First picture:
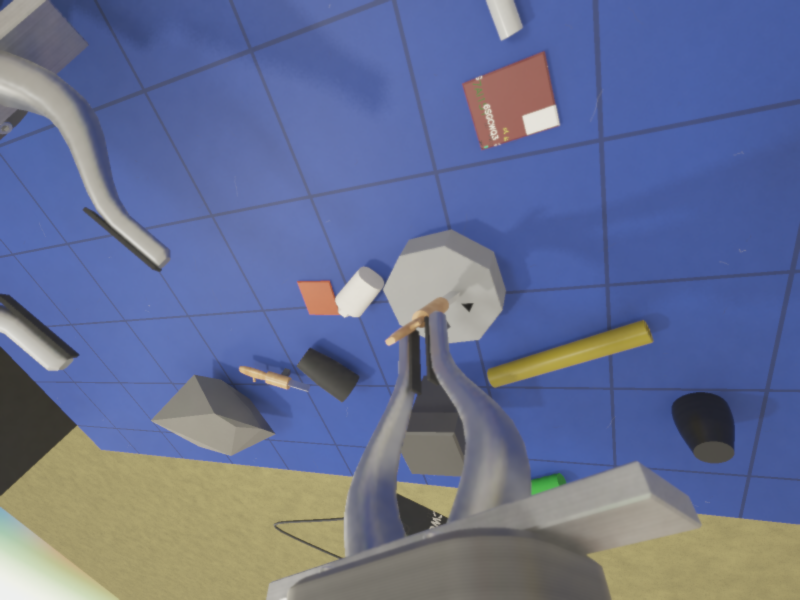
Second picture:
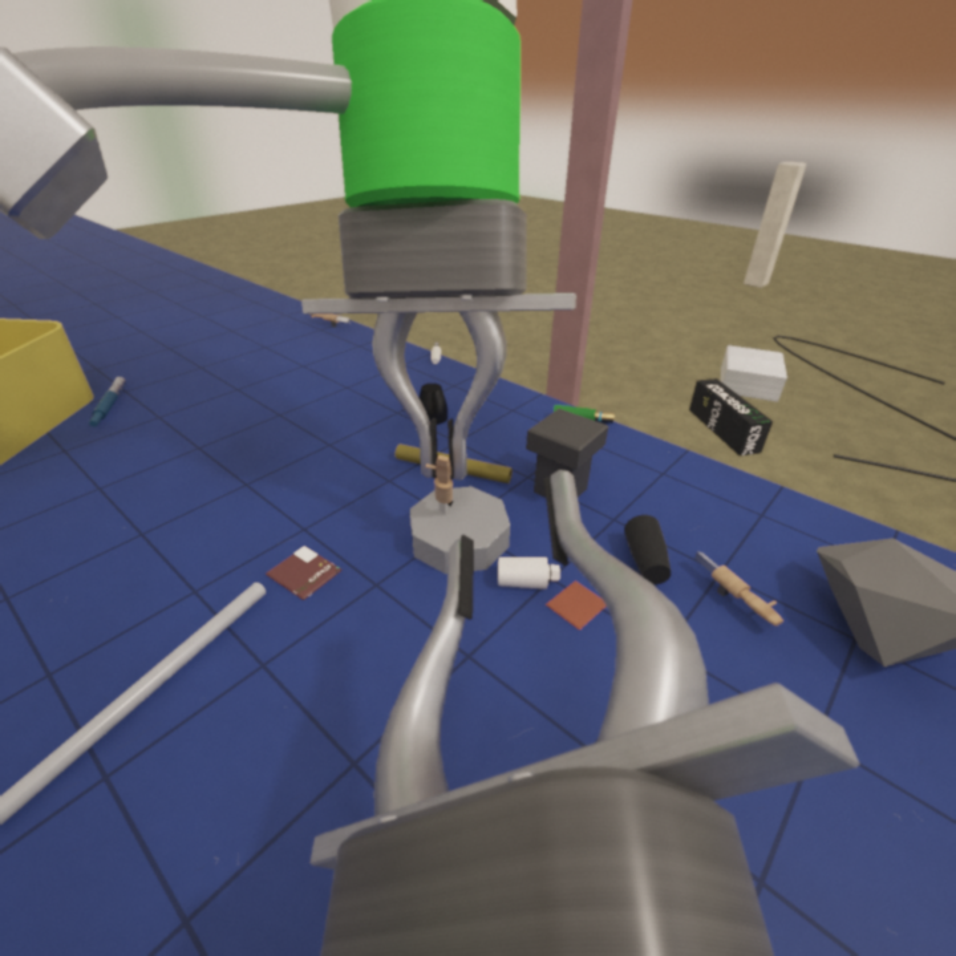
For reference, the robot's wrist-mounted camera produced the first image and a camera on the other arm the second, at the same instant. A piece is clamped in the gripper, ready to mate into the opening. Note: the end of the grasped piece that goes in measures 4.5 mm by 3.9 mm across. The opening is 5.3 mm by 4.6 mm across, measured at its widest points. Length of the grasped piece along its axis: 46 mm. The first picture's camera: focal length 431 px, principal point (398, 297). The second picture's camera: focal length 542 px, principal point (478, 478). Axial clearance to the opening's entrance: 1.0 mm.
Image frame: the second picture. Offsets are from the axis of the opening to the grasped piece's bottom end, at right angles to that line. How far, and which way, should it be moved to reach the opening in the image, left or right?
2.8 mm right
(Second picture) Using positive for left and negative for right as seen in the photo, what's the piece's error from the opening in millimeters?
+2.8 mm
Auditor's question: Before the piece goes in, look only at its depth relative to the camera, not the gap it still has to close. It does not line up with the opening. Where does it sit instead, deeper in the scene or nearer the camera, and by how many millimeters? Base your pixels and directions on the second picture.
Nearer the camera, 7.5 mm
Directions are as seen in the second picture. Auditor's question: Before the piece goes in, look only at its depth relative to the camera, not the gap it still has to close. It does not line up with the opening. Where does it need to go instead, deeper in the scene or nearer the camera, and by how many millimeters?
Deeper in the scene, 7.5 mm
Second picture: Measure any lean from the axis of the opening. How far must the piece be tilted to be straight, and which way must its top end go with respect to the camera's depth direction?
21 degrees, top end away from the camera
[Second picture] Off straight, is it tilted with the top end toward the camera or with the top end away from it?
Top toward
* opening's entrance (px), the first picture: (467, 306)
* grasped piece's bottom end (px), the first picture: (456, 294)
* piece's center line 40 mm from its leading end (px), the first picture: (400, 333)
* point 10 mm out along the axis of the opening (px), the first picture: (463, 320)
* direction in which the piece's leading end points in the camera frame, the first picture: [0.58, -0.35, 0.74]
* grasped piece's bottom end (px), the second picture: (444, 511)
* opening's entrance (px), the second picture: (449, 503)
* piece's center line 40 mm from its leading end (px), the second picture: (443, 466)
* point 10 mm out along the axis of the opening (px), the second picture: (449, 487)
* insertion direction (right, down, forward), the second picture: [-0.01, 0.81, 0.59]
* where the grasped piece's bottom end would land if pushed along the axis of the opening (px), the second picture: (444, 512)
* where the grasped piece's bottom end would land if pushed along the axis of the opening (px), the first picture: (456, 292)
